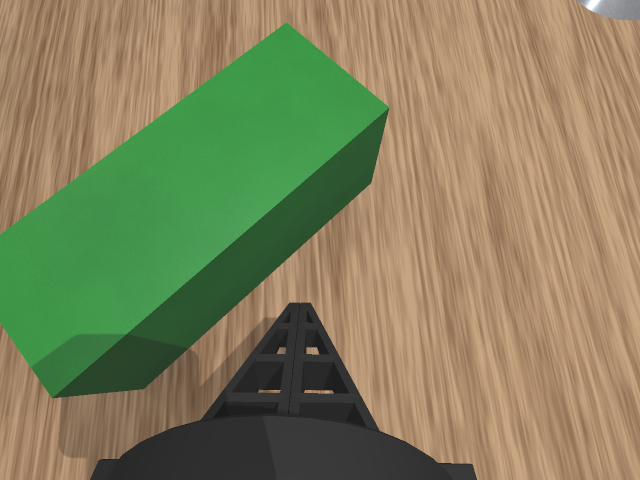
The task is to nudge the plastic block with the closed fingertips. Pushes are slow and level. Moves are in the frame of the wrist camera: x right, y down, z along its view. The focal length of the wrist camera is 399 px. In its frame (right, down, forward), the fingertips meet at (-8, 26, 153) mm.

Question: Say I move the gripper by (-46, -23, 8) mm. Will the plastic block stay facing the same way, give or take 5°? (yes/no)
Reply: no
